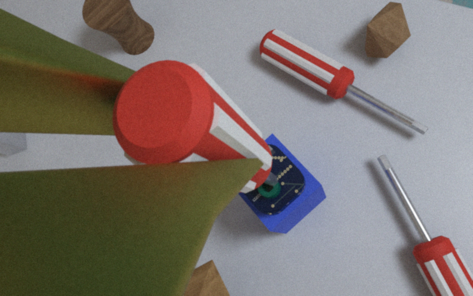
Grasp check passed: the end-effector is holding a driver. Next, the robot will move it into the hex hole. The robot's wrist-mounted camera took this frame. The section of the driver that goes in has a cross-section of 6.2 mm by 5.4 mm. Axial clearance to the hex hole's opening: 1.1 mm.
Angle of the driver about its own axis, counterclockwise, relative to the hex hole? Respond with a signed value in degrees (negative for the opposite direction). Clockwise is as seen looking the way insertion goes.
3
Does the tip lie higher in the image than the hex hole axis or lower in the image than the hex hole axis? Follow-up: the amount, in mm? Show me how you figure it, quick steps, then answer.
Tip at (272, 180), hex hole at (267, 186)
Gap along the axis ≈ 1.1 mm
Pushed straight in, it lands at (273, 180)
Its miss has a component of 5.1 px toward the top of the picture
Scale that way ≈ 1.86 px/mm
Offset = 5.1 / 1.86 = 2.7 mm
Answer: Higher, 2.7 mm
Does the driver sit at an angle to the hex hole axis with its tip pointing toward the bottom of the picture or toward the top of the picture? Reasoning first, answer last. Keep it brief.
Tip at (272, 180)
50 mm back along its center line: (250, 166)
If it were straight, that would be at (252, 162)
The difference has a component of 4.1 px toward the bottom of the picture
At about 2.39 px/mm, that's 4.1 / 2.39 = 1.7 mm
Its tail end leans asin(1.7 / 50) = 2° that way, so its tip points toward the top of the picture
Answer: Up
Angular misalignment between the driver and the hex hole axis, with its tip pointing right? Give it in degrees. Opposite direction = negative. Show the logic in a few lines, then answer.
Tip at (272, 180)
50 mm back along its center line: (250, 166)
If it were straight, that would be at (252, 162)
The difference has a component of 1.8 px left
At about 2.37 px/mm, that's 1.8 / 2.37 = 0.8 mm
Its tail end leans asin(0.8 / 50) = 1° that way, so its tip points right
Answer: 1
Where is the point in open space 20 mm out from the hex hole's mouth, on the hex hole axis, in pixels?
(260, 180)
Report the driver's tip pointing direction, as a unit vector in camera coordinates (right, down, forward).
[0.28, 0.19, 0.94]
